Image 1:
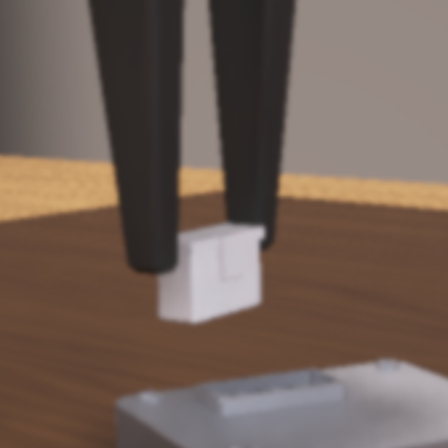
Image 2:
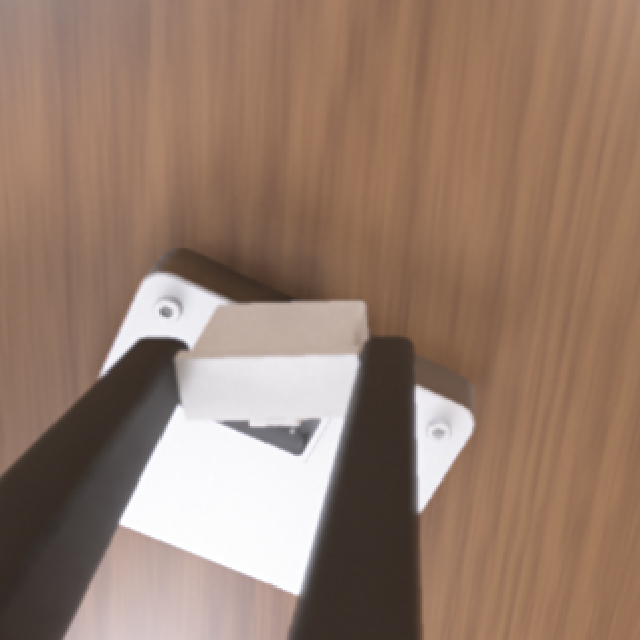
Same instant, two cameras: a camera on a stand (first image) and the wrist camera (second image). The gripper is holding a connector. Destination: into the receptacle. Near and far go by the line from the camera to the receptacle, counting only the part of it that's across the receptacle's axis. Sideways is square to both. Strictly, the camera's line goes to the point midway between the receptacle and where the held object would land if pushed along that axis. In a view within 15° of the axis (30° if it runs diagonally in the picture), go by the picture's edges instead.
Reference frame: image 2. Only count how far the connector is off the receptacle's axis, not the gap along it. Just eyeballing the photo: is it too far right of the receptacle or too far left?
It's too far right.
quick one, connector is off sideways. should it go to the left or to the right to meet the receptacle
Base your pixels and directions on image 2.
to the left
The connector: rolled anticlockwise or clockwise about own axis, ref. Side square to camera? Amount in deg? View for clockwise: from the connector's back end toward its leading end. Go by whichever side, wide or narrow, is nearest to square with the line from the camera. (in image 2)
24 degrees anticlockwise
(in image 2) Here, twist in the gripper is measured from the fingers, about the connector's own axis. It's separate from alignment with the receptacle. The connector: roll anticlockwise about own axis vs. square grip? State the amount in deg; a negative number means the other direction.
+2
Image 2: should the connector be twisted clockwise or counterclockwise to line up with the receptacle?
clockwise
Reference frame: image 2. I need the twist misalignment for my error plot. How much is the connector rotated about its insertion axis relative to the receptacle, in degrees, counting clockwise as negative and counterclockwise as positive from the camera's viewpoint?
30°
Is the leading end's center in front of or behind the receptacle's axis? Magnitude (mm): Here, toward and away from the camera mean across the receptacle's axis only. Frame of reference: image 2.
22.9 mm in front
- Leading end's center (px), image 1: [210, 311]
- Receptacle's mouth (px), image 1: [270, 382]
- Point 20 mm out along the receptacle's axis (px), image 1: [267, 267]
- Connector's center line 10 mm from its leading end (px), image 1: [209, 257]
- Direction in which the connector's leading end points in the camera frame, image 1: [0.02, 0.98, 0.22]
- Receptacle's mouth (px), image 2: [250, 412]
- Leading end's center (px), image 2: [293, 327]
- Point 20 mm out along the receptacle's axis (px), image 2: [213, 503]
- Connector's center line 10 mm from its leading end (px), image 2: [277, 368]
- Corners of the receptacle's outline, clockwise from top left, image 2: [198, 362], [324, 418], [300, 459], [176, 405]
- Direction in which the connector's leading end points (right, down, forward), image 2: [0.00, -0.34, 0.94]
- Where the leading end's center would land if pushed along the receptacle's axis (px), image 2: [305, 297]
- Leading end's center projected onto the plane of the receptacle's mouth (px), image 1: [212, 357]
